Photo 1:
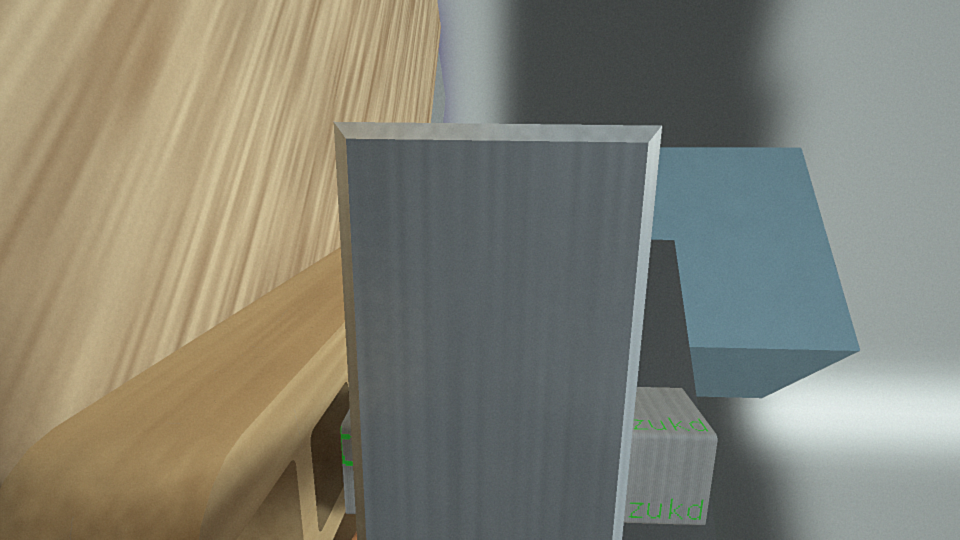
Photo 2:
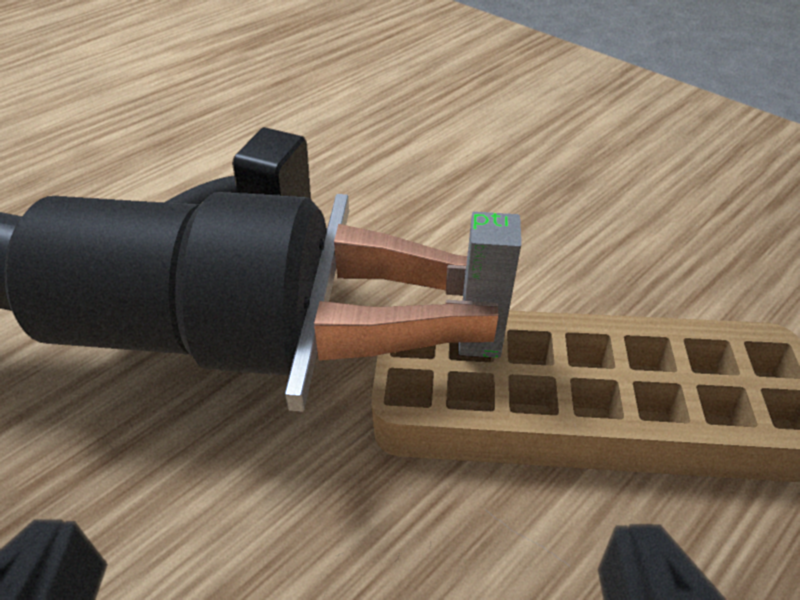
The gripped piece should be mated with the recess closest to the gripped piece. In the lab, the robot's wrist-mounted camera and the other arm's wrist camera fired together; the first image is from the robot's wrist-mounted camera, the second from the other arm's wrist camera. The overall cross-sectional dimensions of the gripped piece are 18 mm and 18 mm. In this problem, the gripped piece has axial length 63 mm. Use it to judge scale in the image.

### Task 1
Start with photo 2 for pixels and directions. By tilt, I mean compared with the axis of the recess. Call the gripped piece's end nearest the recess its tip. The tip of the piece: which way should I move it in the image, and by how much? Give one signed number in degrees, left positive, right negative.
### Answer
-2°

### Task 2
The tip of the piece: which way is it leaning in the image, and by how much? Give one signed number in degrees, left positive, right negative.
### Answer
2°

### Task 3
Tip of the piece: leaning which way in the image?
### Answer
Left

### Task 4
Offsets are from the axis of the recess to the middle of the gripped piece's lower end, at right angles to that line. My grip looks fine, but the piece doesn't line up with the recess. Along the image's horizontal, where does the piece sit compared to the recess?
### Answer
To the right of it.

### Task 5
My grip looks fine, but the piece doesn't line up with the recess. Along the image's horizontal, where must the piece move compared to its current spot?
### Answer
To the left of it.

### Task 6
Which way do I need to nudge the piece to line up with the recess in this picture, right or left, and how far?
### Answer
Left, 3.5 mm
